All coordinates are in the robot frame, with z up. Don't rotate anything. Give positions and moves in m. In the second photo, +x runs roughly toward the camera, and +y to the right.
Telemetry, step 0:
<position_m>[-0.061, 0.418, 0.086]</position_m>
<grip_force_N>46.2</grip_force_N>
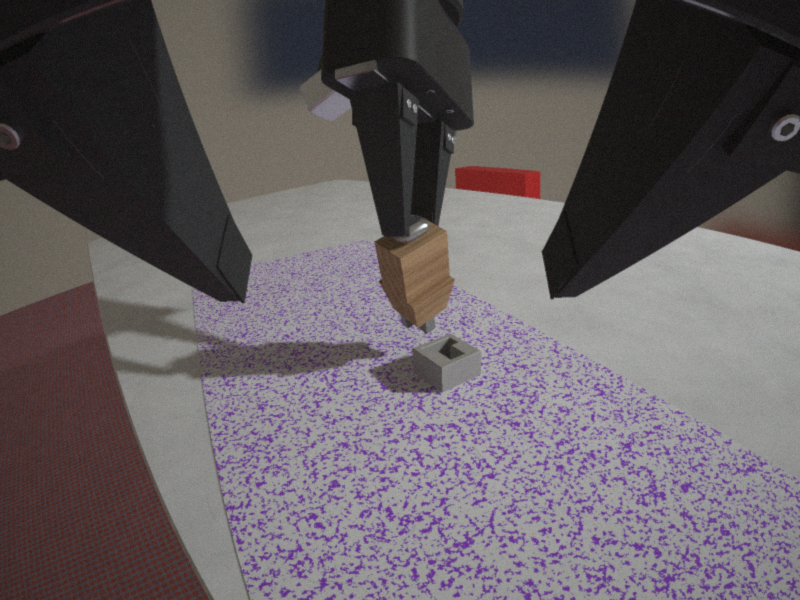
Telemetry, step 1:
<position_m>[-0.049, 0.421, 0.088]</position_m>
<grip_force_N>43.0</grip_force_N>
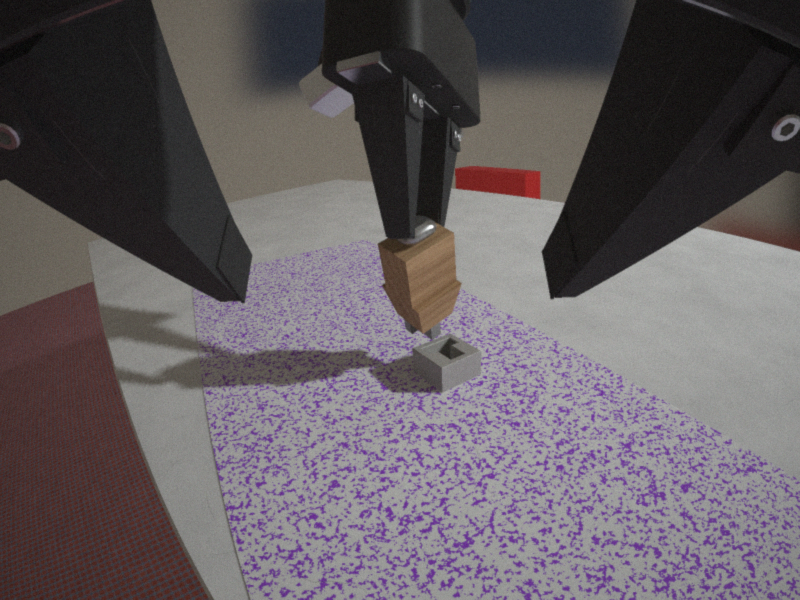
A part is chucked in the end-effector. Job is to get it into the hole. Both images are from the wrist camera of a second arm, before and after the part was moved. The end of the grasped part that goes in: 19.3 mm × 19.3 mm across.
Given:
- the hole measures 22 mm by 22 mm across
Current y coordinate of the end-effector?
0.421

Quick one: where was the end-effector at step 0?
[-0.061, 0.418, 0.086]

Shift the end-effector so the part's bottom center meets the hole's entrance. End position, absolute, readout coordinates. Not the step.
[-0.031, 0.432, 0.083]

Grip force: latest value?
43.0 N
